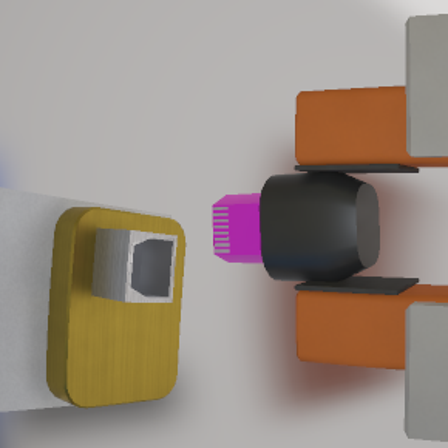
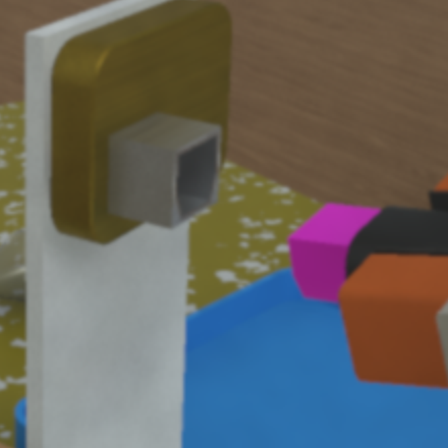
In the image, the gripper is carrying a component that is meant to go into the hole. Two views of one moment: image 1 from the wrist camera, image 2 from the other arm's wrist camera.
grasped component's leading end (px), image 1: [229, 228]
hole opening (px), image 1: [151, 267]
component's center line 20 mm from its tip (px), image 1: [316, 226]
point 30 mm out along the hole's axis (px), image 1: [244, 278]
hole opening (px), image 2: [196, 177]
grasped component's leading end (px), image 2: [311, 252]
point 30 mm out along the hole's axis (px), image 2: [345, 212]
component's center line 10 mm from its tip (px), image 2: [363, 259]
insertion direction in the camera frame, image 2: [-0.84, -0.20, 0.51]
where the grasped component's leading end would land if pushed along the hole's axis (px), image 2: [167, 215]
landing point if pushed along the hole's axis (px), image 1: [141, 224]
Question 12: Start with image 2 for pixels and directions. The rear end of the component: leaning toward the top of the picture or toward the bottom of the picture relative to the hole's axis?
up
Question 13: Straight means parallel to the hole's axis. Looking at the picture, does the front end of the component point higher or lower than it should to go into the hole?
lower
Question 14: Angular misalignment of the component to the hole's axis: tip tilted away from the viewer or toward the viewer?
away
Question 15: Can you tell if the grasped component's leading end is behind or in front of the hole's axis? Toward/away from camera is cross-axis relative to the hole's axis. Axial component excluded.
in front
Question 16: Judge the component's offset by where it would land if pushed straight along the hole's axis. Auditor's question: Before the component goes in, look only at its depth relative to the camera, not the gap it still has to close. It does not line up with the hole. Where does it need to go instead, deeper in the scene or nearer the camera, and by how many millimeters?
Deeper in the scene, 7.3 mm
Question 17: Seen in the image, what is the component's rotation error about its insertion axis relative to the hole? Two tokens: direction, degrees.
anticlockwise 7.7
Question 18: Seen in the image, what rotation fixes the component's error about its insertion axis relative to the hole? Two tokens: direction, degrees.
clockwise 7.7
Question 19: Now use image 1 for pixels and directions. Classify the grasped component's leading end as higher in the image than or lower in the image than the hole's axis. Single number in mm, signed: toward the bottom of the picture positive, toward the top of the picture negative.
-10.0
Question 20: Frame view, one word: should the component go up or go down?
down
